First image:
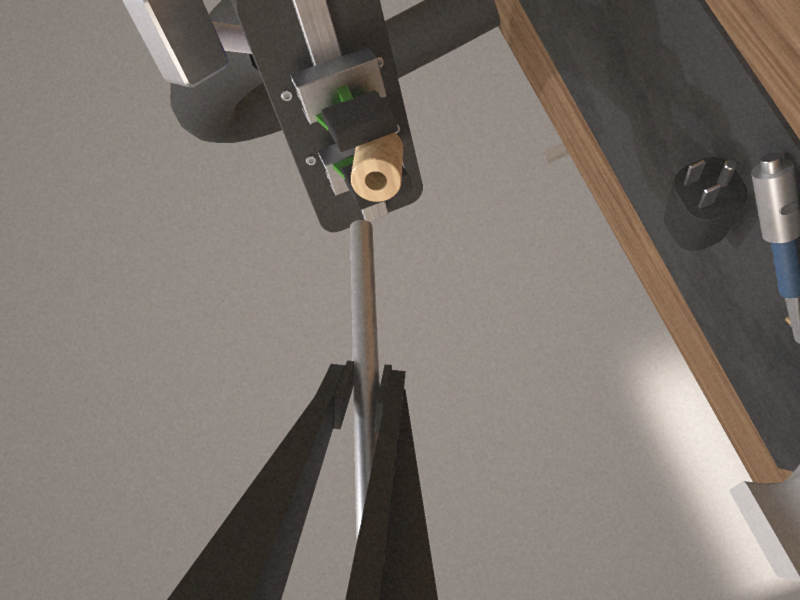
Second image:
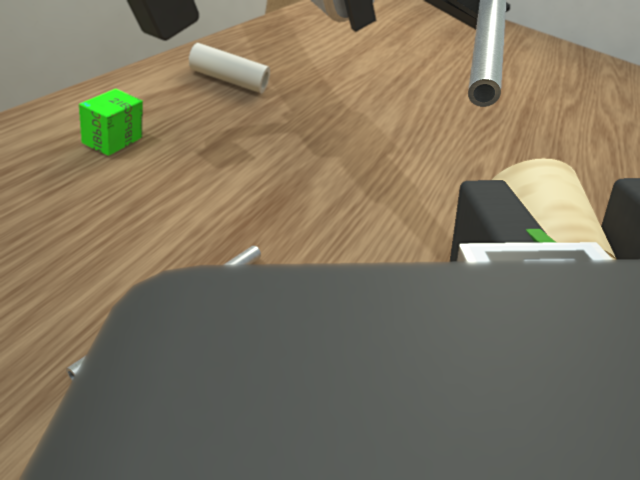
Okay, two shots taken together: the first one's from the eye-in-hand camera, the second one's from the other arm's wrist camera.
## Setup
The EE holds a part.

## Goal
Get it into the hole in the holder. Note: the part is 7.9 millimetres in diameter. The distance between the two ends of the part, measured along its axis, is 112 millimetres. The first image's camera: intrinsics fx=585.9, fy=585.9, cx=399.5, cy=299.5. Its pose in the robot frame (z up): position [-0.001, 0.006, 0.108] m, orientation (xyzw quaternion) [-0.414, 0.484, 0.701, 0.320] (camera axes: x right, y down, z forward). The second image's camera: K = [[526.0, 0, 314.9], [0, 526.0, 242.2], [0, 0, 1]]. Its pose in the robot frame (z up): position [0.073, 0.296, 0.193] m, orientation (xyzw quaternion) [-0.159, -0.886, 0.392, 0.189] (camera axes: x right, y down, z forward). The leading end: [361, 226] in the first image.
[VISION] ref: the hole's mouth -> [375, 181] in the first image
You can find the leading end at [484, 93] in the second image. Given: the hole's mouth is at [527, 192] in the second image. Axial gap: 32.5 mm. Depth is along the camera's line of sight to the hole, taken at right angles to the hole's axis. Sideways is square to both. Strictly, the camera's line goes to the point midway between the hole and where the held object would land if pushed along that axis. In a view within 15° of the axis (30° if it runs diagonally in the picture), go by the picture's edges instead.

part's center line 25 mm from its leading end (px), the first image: [363, 287]
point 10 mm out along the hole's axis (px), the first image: [374, 195]
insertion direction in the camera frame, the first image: [0.03, -0.70, 0.71]
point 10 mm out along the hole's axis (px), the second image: [515, 161]
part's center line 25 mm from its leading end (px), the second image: [488, 44]
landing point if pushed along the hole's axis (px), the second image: [517, 184]
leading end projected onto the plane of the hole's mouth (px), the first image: [368, 175]

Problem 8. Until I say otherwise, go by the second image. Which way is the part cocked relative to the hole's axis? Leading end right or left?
left

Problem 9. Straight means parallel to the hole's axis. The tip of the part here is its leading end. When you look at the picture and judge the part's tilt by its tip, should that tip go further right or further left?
The tip should go further right.

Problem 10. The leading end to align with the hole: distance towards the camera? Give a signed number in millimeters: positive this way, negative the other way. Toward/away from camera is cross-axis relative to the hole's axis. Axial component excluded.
-3.5

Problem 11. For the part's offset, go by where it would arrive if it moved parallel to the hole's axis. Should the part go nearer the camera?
No

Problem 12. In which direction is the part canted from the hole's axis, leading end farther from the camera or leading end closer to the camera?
closer

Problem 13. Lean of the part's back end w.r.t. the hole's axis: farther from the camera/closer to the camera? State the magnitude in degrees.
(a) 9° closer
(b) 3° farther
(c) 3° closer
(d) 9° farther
d

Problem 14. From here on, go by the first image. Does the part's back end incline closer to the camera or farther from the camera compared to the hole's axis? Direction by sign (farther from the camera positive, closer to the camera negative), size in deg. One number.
14

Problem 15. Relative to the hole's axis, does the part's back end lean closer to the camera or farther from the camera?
farther

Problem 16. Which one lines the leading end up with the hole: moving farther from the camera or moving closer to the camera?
farther

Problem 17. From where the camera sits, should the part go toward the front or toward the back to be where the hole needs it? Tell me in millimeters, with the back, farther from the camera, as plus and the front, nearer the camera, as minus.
+1.8 mm
